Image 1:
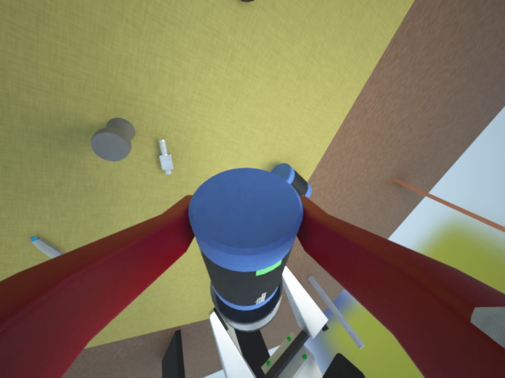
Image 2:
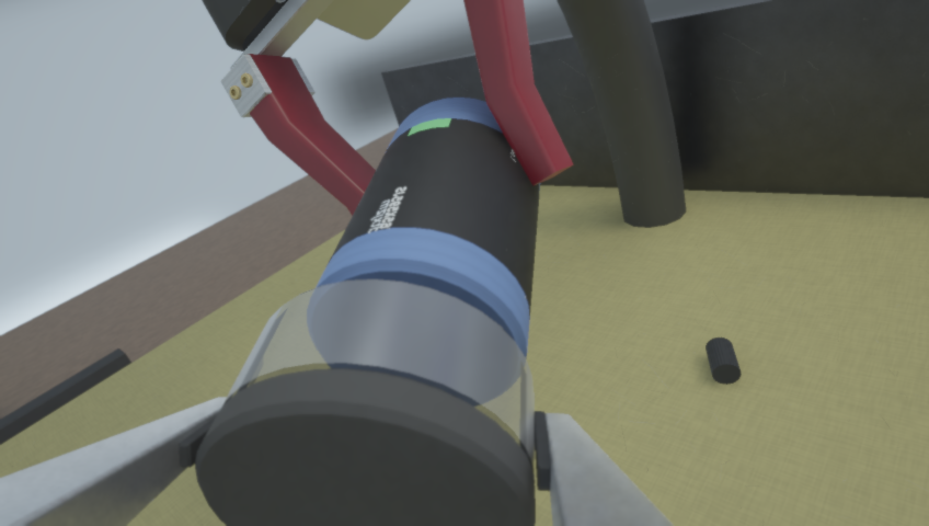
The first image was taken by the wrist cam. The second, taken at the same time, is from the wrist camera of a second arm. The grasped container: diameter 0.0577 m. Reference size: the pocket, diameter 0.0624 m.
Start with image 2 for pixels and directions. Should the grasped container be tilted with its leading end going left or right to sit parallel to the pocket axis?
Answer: Right
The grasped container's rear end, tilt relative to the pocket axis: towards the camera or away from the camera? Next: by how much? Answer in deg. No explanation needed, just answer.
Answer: Towards, 3.9°
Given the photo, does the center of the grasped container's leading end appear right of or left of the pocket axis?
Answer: Right
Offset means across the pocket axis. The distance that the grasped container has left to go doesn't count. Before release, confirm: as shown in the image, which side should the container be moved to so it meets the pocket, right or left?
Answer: Left
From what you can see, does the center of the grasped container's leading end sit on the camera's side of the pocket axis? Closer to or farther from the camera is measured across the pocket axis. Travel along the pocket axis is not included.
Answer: No
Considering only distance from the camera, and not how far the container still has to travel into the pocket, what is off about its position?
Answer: It is too far from the camera
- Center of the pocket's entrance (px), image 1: (246, 280)
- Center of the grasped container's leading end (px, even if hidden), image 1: (246, 271)
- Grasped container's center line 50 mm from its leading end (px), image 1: (246, 240)
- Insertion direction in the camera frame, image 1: [0.05, 0.73, 0.69]
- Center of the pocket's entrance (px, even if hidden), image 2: (394, 385)
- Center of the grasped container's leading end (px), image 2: (413, 349)
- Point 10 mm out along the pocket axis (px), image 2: (402, 353)
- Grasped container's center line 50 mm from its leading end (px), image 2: (446, 231)
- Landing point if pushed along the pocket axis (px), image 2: (404, 390)
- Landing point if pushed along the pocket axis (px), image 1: (247, 277)
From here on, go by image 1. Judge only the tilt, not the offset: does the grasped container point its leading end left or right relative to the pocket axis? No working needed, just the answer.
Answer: Left
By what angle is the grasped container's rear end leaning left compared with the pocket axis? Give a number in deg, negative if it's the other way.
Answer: -4.4
